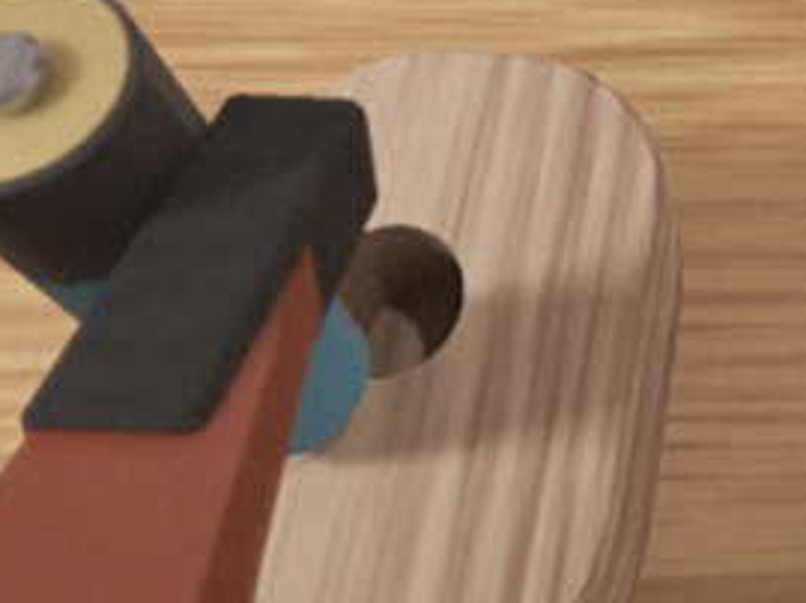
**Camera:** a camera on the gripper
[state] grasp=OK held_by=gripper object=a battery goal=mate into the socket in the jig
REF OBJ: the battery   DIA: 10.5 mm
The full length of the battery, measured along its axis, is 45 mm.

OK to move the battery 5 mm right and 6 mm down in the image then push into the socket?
Not yet. That move goes the wrong way. Tilt the battery's top 6 deg down in the image, pivoting on its tip. Shift the battery 5 mm right and 6 mm up in the image. Then slide it straight in.
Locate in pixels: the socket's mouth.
[387, 299]
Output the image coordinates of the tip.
[291, 380]
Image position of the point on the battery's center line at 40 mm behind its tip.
[47, 121]
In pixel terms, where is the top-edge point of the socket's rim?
[400, 224]
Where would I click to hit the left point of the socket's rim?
[309, 298]
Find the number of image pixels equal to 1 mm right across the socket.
14.0
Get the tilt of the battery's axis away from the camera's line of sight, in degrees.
23 deg
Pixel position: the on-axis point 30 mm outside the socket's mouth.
[250, 165]
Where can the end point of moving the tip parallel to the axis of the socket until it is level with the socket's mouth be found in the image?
[304, 388]
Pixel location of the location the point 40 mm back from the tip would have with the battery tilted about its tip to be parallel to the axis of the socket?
[8, 205]
